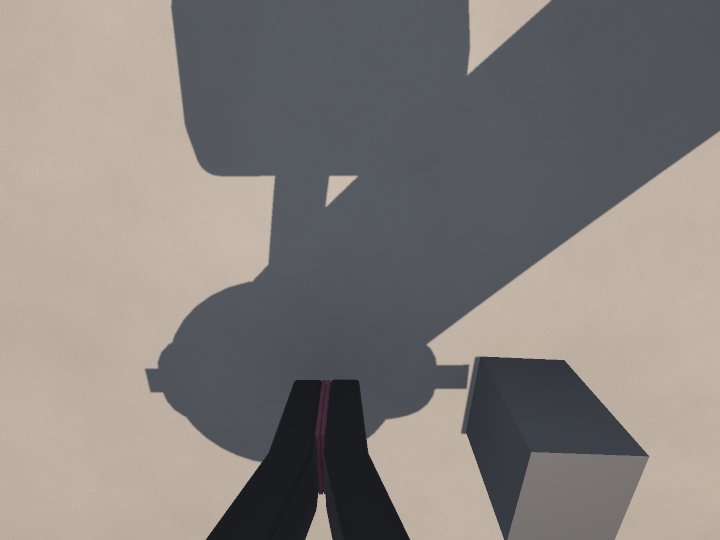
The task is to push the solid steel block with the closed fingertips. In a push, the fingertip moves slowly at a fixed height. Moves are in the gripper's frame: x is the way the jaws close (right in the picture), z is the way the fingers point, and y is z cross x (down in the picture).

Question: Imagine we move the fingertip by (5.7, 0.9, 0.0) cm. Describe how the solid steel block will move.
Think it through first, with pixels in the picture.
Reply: The push goes from (327, 407) to (508, 428).
In the picture, it goes mostly right.
The center of mass is at (538, 441). Projected to the push's height, it's at (532, 430).
The push's line passes through the center of mass.
Pushing right, through the center of mass, slides it with almost no turn.
Answer: It slides along with almost no turn.
